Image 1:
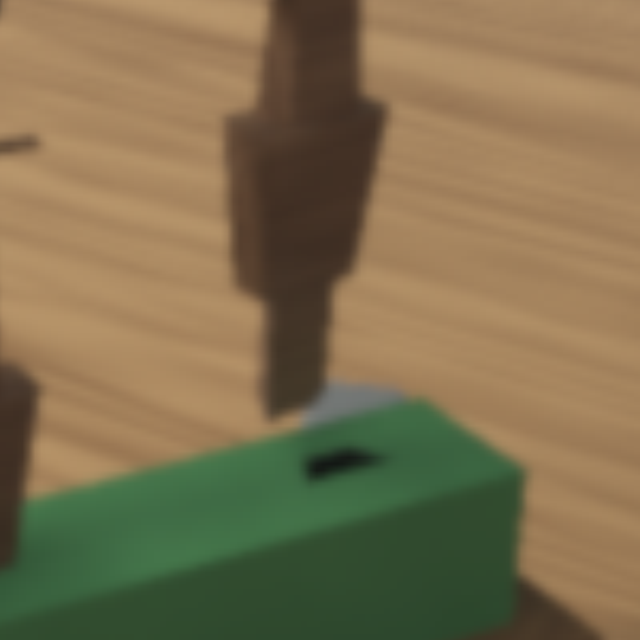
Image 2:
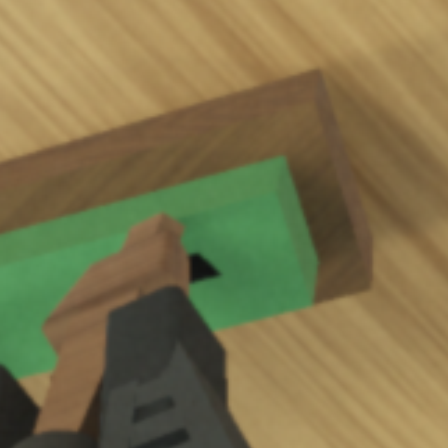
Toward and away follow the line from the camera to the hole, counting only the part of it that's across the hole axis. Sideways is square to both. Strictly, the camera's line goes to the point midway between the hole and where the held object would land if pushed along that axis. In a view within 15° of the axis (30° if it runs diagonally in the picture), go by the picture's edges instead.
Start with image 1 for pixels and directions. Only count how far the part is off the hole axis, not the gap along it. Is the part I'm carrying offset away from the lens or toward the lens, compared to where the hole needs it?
It's offset away from the lens.
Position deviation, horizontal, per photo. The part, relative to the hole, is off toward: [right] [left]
Left
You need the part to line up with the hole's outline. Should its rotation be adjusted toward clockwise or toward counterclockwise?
It should be adjusted toward clockwise.
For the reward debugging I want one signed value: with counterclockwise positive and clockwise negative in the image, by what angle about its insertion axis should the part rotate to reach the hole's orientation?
-10°
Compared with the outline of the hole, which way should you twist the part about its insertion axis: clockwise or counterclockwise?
Twist it clockwise.
